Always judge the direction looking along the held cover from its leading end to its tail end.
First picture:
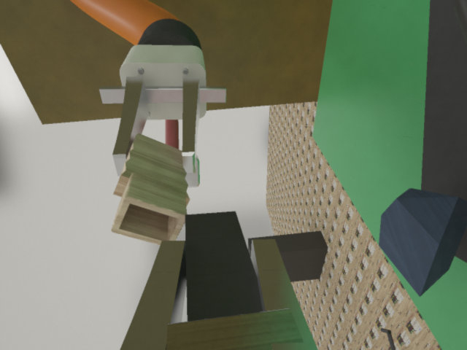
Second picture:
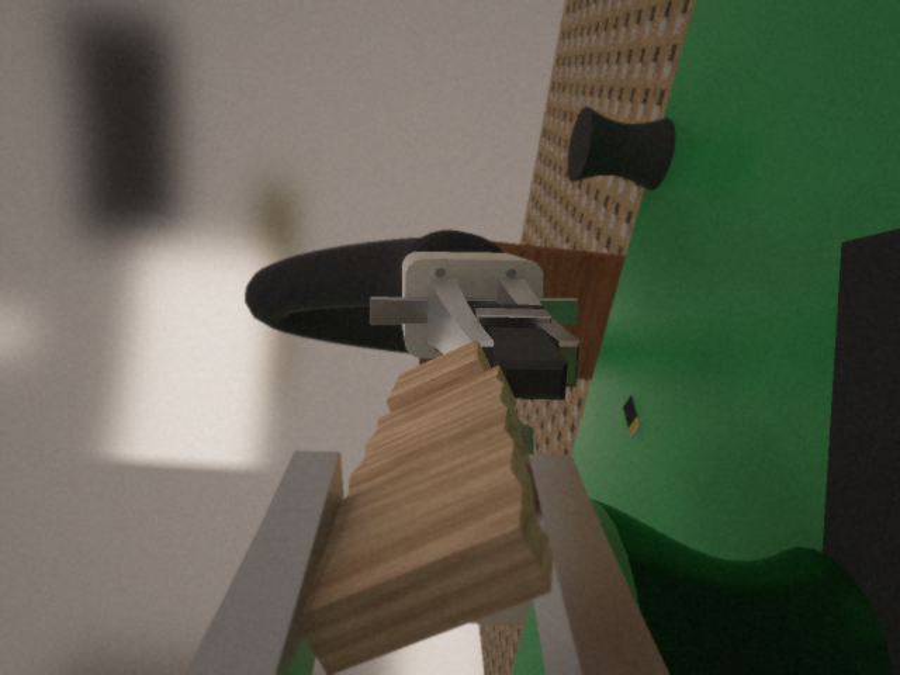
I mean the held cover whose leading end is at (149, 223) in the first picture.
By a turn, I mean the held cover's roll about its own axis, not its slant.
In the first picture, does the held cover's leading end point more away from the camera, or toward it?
Toward

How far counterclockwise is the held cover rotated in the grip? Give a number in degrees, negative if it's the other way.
-27

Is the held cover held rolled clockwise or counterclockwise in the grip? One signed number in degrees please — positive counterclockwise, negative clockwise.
-27
